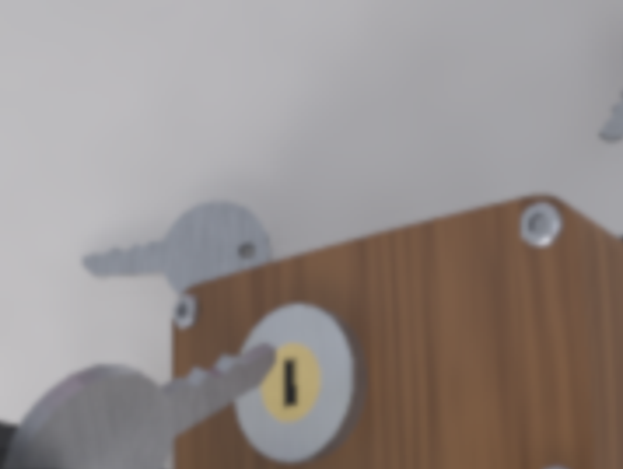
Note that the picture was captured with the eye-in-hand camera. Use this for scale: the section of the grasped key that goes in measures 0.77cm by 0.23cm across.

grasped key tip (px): (271, 351)
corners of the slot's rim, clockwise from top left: (283, 359), (296, 357), (297, 405), (284, 407)
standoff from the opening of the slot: 19 mm
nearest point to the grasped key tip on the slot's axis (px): (208, 370)
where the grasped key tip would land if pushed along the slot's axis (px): (351, 366)
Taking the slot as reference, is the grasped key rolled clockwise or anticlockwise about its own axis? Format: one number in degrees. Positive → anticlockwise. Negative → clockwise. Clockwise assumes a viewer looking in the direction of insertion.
-35
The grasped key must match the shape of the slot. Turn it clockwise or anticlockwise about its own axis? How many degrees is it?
anticlockwise, 35 degrees
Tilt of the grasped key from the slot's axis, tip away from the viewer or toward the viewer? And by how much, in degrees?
toward, 7 degrees
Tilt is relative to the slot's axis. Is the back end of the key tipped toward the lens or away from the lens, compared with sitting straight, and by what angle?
Away from the lens, 7°
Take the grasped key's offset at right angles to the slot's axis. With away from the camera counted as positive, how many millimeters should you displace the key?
13 mm
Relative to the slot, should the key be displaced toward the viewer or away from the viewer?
Away from the viewer
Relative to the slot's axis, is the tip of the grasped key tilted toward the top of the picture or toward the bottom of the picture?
up
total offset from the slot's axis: 13 mm
